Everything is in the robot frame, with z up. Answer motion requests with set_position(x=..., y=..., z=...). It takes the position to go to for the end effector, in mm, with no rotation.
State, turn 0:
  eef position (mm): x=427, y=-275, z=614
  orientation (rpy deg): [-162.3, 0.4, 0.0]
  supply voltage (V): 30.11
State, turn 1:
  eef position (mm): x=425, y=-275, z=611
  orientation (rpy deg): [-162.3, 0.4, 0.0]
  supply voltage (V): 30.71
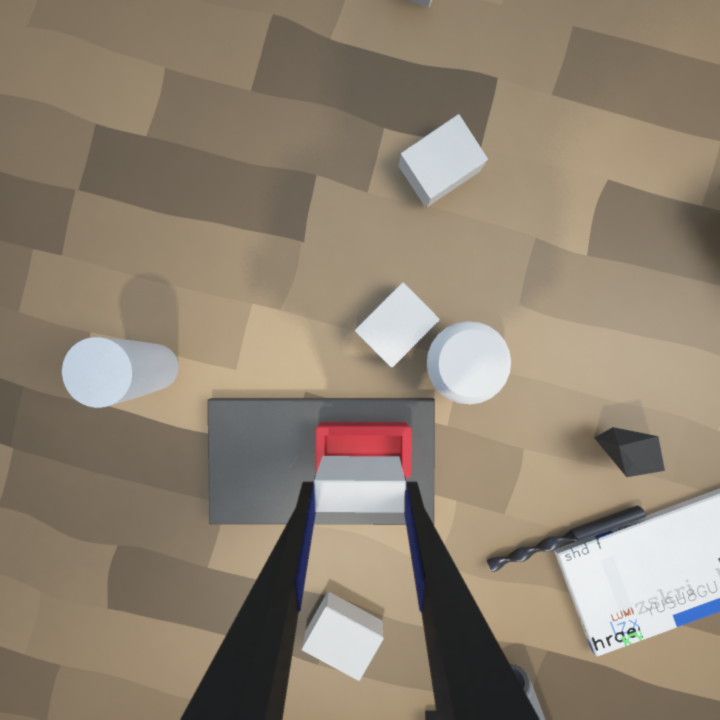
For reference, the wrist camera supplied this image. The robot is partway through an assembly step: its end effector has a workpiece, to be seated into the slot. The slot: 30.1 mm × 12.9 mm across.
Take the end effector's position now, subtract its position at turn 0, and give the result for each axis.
x=-2, y=0, z=-3

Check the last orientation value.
[-162.3, 0.4, 0.0]

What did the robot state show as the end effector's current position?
x=425, y=-275, z=611

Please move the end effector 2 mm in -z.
set_position(x=425, y=-275, z=609)
